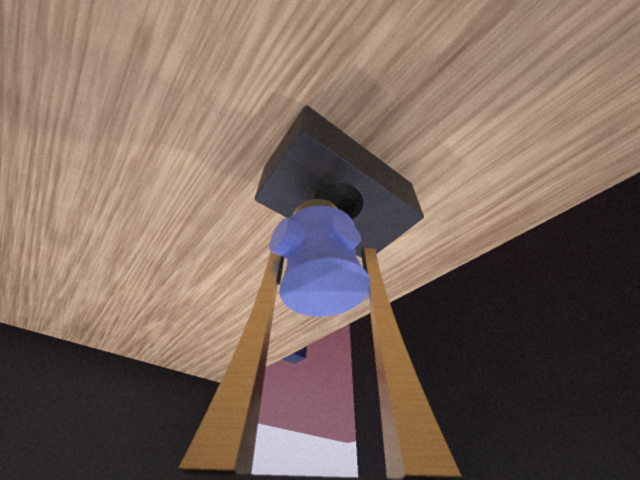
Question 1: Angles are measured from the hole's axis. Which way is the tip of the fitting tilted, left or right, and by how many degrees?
Left, 6 degrees
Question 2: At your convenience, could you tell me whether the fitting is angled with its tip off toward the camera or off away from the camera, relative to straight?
Away
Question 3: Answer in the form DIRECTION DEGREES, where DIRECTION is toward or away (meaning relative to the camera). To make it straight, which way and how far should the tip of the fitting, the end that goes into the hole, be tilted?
toward 3
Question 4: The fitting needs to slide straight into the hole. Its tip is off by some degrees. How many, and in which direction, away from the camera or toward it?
3 degrees, away from the camera.
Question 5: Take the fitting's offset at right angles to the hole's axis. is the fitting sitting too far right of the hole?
no
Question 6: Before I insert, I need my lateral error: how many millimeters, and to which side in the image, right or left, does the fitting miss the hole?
14 mm, left
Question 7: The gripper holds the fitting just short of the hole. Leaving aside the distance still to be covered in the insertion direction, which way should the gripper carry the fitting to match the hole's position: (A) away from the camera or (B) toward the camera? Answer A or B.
A
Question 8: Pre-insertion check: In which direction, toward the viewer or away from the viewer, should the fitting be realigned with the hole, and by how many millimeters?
Away from the viewer, 2 mm
